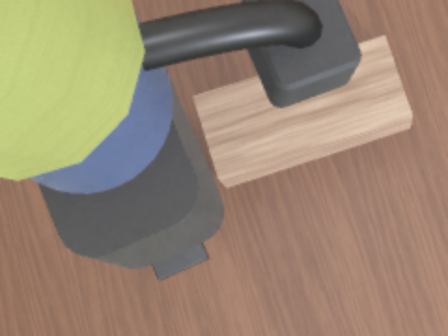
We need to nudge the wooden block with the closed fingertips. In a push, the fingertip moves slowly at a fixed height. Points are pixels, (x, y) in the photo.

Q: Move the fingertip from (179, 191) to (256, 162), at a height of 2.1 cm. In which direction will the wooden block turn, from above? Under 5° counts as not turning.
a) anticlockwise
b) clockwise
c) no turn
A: a
